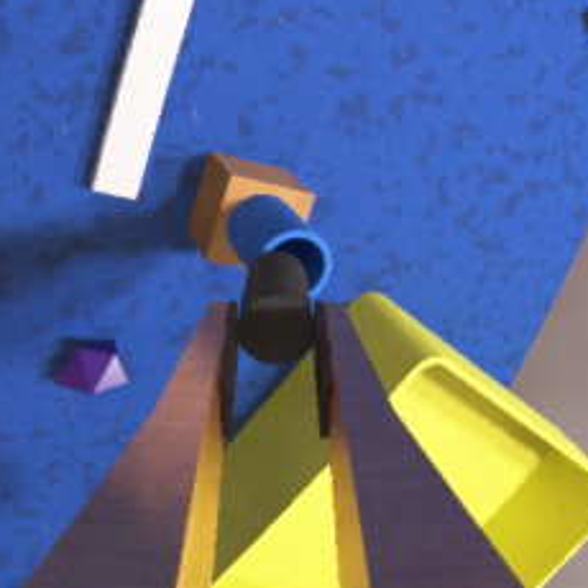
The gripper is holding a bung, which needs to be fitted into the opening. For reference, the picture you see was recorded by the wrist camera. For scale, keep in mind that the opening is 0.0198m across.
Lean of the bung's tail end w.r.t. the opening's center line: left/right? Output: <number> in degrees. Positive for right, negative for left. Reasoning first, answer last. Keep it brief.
Tip at x=276, y=277
30 mm back along its center line: x=276, y=327
If it were straight, that would be at x=310, y=323
The difference has a component of 33.4 px left
At about 3.73 px/mm, that's 33.4 / 3.73 = 9.0 mm
Its tail end leans asin(9.0 / 30) = 17° that way, so its tip points right
=> -17

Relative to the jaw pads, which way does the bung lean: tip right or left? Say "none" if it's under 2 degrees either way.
none

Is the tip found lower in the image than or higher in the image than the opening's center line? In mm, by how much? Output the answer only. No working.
Lower, 1.1 mm

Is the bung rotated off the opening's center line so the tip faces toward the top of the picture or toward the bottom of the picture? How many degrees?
Up, 1 degree

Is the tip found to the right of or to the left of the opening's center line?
Left
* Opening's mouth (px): x=294, y=268
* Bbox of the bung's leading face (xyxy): [247, 251, 305, 303]
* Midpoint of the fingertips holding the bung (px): x=276, y=326
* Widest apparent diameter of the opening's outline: 66 px
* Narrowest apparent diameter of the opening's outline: 57 px
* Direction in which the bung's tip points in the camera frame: [0.00, -0.34, 0.94]
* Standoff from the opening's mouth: 2.7 mm
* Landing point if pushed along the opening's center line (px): x=273, y=274
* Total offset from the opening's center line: 6.6 mm
